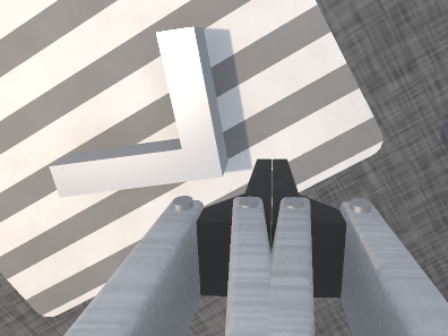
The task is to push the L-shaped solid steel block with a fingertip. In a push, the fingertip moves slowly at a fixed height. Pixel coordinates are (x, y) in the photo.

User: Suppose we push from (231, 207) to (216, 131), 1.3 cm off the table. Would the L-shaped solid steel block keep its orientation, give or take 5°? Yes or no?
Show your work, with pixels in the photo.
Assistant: In the photo, it goes mostly up.
The center of mass is at (162, 135).
The push's line passes right of the center of mass.
Pushing up, right of the center of mass, turns it counterclockwise.
Answer: No
